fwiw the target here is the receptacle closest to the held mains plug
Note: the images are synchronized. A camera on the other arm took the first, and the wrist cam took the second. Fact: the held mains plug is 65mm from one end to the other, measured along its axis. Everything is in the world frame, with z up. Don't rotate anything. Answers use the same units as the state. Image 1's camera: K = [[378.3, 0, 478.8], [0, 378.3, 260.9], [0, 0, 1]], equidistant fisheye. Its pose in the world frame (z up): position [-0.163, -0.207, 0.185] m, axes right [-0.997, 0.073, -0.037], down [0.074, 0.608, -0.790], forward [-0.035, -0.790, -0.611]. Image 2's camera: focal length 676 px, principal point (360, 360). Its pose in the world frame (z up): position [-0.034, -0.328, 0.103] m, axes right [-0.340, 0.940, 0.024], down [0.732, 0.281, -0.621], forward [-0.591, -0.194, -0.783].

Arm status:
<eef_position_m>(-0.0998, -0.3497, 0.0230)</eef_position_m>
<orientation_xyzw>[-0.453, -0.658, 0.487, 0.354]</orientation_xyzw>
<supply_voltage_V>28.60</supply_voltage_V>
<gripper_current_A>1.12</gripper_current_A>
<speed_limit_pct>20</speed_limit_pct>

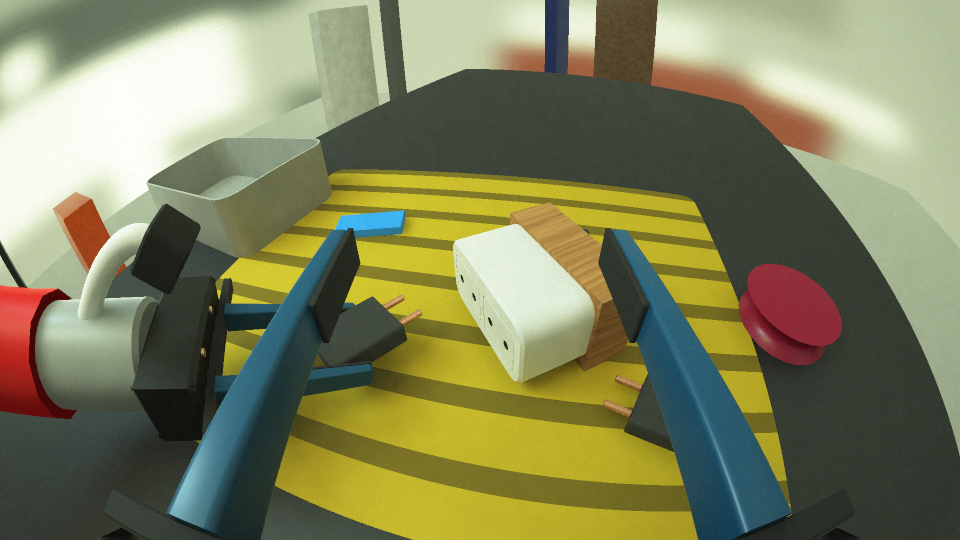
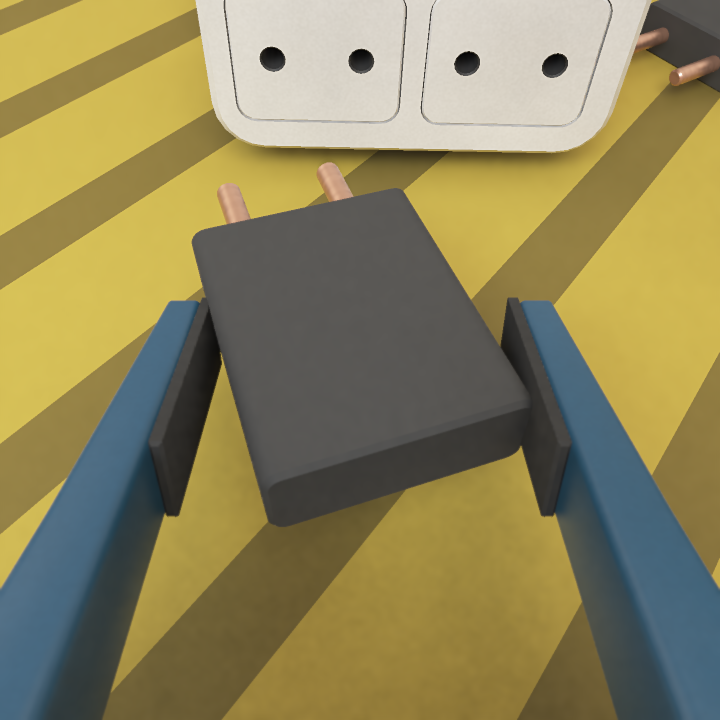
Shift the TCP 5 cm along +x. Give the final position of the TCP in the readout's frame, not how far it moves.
(-0.0498, -0.3497, 0.0230)
